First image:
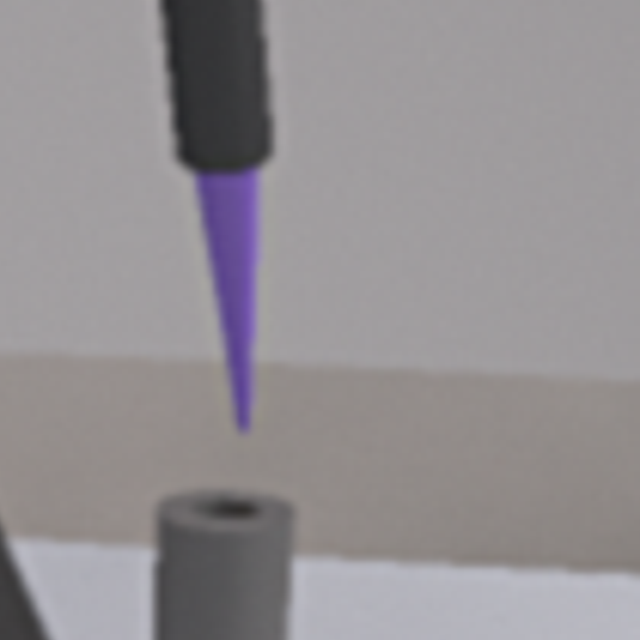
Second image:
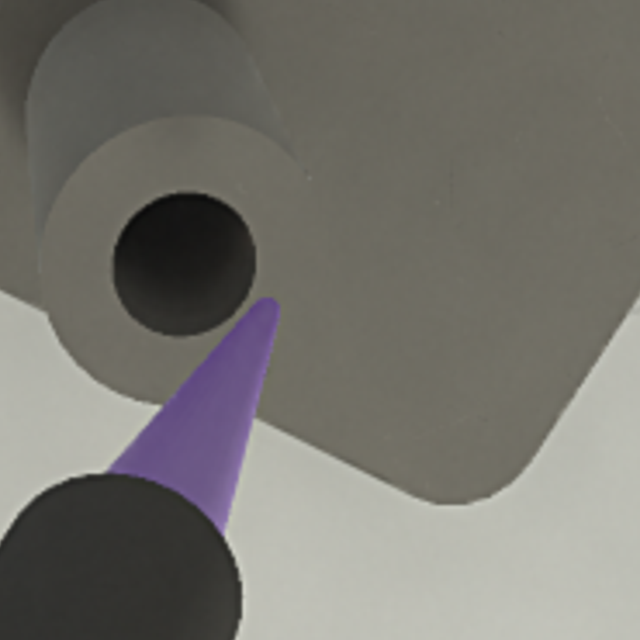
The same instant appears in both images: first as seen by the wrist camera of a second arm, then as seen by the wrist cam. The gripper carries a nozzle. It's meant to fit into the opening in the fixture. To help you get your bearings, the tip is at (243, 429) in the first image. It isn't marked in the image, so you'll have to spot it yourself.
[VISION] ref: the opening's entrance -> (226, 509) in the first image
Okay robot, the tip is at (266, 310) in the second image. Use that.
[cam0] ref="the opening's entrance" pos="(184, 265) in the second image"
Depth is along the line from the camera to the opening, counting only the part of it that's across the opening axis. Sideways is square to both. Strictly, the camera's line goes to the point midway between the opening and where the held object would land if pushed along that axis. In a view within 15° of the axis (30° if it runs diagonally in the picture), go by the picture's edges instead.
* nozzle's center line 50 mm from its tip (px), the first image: (224, 146)
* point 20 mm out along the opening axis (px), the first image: (230, 392)
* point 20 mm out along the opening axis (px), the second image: (204, 342)
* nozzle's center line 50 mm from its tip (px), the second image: (113, 600)
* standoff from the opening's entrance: 13 mm
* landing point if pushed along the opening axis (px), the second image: (250, 263)
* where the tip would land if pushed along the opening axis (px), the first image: (241, 501)
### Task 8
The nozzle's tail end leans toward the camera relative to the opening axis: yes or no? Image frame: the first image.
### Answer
yes
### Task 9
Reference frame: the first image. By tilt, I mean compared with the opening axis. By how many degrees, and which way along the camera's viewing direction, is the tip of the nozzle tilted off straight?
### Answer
16.3° away from the camera
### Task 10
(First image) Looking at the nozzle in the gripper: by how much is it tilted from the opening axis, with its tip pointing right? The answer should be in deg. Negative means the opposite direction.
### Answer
4.5
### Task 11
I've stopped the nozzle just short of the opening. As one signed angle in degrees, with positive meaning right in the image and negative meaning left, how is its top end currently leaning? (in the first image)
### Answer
-4.5°
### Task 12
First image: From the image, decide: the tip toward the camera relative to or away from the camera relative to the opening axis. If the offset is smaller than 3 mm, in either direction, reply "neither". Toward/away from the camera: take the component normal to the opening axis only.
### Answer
away
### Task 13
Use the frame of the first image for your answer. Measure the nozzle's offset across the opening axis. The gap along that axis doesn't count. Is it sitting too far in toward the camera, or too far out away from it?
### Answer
Too far out away from it
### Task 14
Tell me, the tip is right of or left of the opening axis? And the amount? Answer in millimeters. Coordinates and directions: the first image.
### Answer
right, 2 mm
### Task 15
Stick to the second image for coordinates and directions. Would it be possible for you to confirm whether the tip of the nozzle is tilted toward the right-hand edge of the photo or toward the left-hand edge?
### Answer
It is tilted toward the right-hand edge.
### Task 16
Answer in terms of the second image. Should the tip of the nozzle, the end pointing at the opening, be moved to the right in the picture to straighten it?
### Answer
No
